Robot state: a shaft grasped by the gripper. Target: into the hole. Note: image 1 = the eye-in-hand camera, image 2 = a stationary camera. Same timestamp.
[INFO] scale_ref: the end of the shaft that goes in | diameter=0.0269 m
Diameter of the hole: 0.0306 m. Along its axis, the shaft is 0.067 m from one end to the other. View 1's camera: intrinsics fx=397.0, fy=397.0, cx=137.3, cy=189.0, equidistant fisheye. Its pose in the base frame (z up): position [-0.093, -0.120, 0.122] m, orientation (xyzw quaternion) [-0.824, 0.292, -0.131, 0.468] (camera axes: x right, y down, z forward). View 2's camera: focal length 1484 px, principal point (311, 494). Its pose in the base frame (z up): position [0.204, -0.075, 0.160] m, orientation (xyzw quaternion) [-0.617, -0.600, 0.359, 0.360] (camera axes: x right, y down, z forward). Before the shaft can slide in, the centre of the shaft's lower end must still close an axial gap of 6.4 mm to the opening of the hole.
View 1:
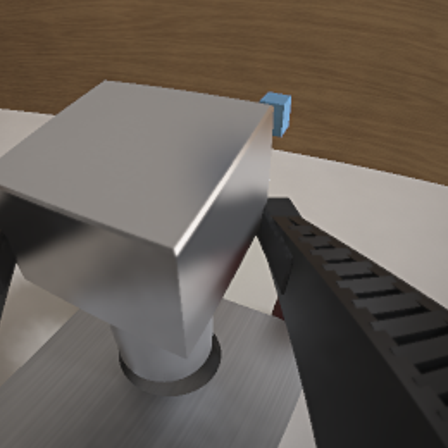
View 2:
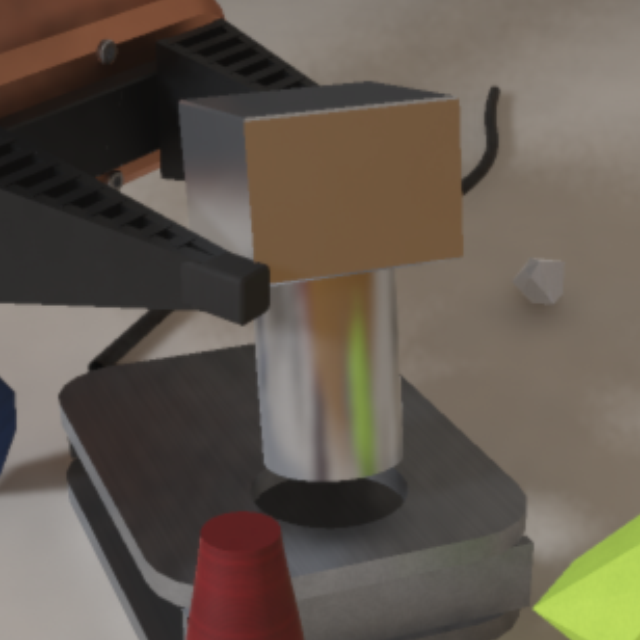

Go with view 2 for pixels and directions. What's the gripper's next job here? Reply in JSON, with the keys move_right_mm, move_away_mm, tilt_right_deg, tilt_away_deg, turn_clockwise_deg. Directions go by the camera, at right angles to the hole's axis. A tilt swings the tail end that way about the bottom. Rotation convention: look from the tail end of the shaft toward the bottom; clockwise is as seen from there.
{"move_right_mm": -0.9, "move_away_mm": -1.0, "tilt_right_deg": 3, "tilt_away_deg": -8, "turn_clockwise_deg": 0}
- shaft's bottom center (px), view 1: (165, 339)
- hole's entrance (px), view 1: (170, 352)
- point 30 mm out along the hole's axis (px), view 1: (169, 283)
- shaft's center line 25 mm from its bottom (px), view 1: (156, 289)
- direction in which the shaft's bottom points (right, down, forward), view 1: [0.14, 0.77, 0.62]
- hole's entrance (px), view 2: (329, 488)
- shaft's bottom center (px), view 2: (333, 456)
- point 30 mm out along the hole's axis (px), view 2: (328, 345)
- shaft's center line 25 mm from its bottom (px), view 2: (326, 330)
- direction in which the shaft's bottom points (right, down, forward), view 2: [0.06, 0.93, 0.35]
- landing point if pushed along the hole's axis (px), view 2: (333, 486)
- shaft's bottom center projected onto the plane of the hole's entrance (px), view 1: (165, 352)
